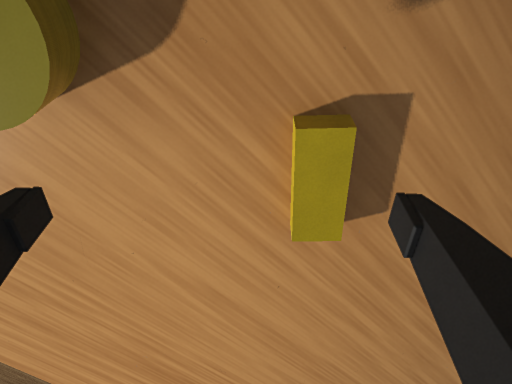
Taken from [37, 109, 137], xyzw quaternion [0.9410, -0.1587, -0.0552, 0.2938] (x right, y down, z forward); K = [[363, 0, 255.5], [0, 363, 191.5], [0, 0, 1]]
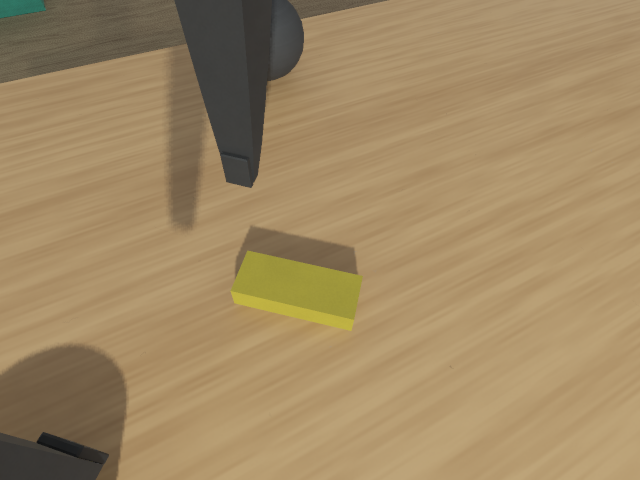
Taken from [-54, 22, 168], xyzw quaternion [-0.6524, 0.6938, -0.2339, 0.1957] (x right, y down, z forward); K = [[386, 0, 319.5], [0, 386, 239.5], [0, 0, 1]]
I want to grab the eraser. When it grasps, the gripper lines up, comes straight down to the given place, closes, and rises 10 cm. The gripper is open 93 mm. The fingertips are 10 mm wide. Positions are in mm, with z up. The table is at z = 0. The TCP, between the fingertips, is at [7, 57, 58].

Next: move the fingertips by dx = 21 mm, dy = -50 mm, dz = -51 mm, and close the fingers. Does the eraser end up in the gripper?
Yes.
